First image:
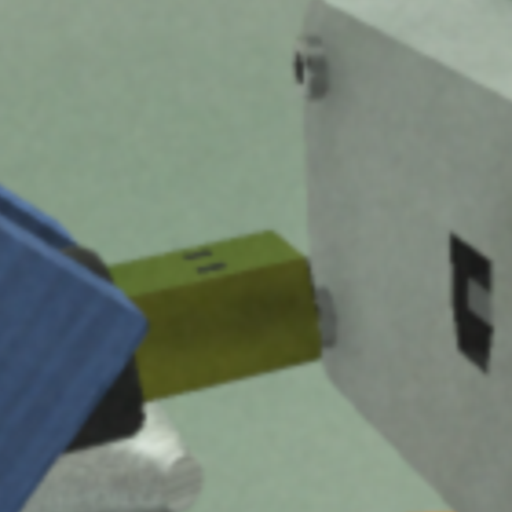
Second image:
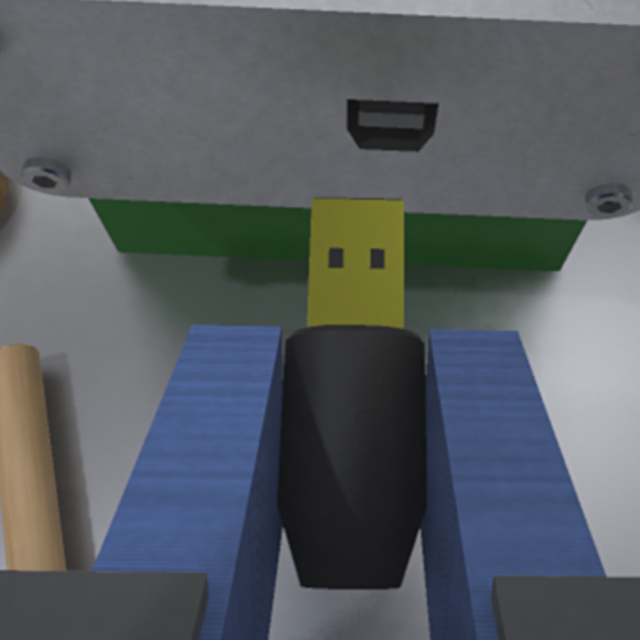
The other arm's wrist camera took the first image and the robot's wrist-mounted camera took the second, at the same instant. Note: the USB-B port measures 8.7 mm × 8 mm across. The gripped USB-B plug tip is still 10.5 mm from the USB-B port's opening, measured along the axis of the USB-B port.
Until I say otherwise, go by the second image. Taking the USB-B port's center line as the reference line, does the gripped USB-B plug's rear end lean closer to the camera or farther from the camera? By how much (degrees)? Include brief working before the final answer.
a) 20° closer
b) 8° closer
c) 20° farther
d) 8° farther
If it were straight, the gripped USB-B plug would be seen about 59° from end-on
It's seen about 67° from end-on
Its rear end leans 67 - 59 = 8° farther from the camera, so its leading end points closer to the camera
Final answer: d
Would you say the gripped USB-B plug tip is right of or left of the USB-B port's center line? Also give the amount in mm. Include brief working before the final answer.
Leading end at (357, 212), USB-B port at (391, 127)
Gap along the axis ≈ 10.5 mm
Pushed straight in, it lands at (362, 120)
Its miss has a component of 29.0 px left
Scale that way ≈ 10.18 px/mm
Offset = 29.0 / 10.18 = 2.8 mm
Final answer: 2.8 mm left
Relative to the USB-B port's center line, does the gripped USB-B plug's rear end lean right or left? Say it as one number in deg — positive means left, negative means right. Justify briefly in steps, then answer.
Leading end at (357, 212)
30 mm back along its center line: (351, 562)
If it were straight, that would be at (340, 559)
The difference has a component of 9.8 px right
At about 13.0 px/mm, that's 9.8 / 13.0 = 0.8 mm
Its rear end leans asin(0.8 / 30) = 2° that way, so its leading end points left
Final answer: -2
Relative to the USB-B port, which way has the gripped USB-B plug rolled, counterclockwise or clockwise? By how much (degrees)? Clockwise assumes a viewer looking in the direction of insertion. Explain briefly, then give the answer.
Across its leading end, its midline runs from (314, 212) to (401, 213)
Matched to the USB-B port, that would run from (314, 212) to (401, 213)
So it's rolled about 0°
Final answer: 0°
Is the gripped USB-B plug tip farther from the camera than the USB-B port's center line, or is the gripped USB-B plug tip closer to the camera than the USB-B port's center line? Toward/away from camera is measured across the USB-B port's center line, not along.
closer
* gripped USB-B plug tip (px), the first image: (301, 295)
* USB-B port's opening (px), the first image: (471, 304)
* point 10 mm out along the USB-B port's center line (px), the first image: (321, 318)
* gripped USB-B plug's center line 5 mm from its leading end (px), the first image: (226, 313)
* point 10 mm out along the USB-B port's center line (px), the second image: (388, 214)
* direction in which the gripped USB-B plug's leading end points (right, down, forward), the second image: [0.01, -0.95, 0.32]
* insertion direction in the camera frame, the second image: [0.03, -0.89, 0.45]
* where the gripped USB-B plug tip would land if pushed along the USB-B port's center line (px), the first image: (457, 281)
